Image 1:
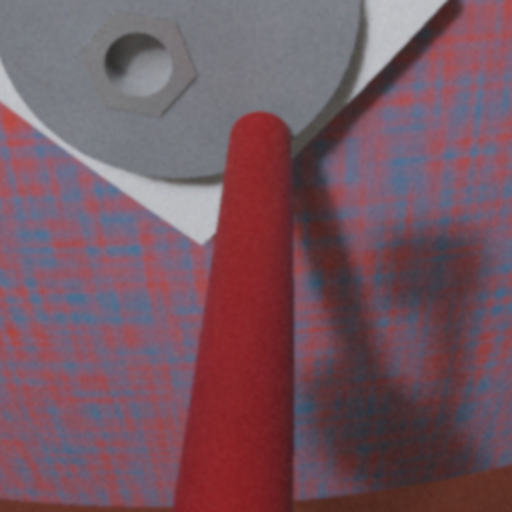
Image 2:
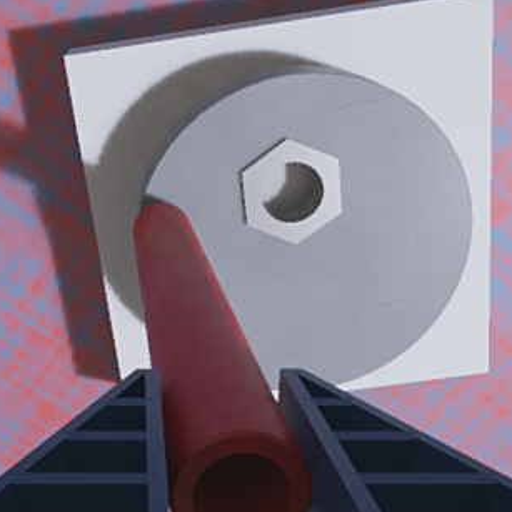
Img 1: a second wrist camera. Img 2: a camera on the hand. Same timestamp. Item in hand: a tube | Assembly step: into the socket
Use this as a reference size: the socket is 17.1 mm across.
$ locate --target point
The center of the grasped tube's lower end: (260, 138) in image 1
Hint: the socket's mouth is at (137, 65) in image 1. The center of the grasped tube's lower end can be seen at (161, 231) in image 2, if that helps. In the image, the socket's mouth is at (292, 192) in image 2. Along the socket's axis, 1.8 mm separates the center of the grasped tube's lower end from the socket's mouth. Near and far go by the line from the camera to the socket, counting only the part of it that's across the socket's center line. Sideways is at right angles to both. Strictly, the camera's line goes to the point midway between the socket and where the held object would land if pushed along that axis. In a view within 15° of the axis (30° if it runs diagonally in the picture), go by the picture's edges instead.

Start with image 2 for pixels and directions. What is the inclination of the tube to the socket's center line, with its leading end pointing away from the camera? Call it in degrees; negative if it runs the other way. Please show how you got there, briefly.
If it were straight, the tube would be seen about 18° from end-on
It's seen about 13° from end-on
Its back end leans 18 - 13 = 5° toward the camera, so its leading end points away from the camera
Answer: +5
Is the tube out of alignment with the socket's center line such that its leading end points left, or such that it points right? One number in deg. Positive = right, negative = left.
-4
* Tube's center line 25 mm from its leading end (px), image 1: (257, 193)
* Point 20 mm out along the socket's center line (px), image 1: (128, 98)
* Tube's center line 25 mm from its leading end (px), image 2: (168, 253)
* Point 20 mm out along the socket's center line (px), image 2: (306, 213)
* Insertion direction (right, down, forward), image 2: [0.00, -0.37, 0.93]
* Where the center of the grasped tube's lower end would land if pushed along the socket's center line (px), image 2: (161, 229)
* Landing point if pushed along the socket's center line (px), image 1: (259, 135)
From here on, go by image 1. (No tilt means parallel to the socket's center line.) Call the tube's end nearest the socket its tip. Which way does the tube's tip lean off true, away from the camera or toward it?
Toward
